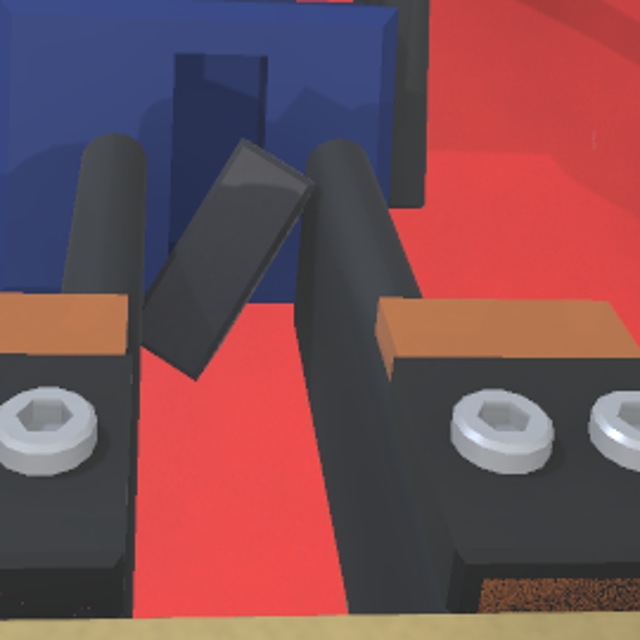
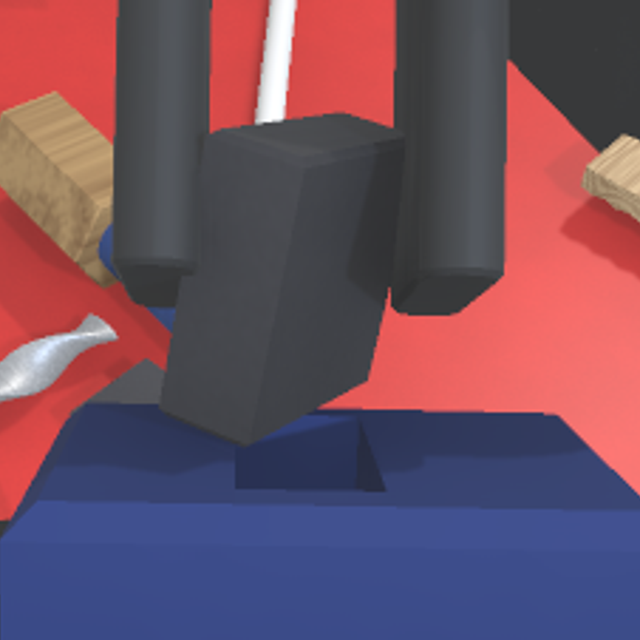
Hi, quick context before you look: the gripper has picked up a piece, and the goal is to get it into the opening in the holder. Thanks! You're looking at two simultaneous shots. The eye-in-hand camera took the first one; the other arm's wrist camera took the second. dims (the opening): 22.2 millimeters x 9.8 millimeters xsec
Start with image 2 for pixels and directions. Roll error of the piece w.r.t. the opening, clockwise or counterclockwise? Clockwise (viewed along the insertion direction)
Clockwise
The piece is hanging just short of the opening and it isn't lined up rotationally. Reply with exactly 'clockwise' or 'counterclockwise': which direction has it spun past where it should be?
clockwise
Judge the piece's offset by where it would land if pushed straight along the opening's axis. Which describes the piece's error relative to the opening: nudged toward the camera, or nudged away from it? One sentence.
It's nudged away from the camera.
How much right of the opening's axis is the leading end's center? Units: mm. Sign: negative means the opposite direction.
-2.7
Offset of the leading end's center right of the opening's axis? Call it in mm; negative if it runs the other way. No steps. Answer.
-2.7
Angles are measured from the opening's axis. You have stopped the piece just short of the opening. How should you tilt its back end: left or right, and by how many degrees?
Left, 10°
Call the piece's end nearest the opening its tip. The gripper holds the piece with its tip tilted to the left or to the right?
The tip is tilted to the left.
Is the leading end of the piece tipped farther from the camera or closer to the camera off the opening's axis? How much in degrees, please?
10° farther
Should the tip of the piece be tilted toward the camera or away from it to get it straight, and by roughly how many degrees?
Toward the camera, 10°
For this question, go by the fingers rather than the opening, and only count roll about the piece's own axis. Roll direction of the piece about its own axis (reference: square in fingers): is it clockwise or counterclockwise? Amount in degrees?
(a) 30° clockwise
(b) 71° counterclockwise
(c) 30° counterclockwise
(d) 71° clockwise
a
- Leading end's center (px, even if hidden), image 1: (238, 246)
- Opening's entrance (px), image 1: (217, 158)
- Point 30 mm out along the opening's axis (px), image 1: (239, 218)
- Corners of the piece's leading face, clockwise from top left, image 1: (258, 153), (311, 186), (217, 340), (164, 306)
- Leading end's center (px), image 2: (269, 400)
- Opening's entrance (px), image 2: (303, 448)
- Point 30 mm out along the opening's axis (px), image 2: (318, 14)
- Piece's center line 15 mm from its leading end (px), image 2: (307, 215)
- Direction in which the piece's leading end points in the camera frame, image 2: [-0.21, 0.90, 0.39]
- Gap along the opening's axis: 1.6 mm
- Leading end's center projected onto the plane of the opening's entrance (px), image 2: (268, 420)
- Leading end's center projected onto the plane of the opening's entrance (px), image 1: (237, 242)
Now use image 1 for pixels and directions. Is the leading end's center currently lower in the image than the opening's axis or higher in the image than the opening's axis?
Lower
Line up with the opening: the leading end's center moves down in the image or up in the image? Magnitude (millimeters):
9.1 mm up
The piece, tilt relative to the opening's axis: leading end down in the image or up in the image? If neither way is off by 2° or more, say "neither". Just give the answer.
Down
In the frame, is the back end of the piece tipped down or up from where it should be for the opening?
up
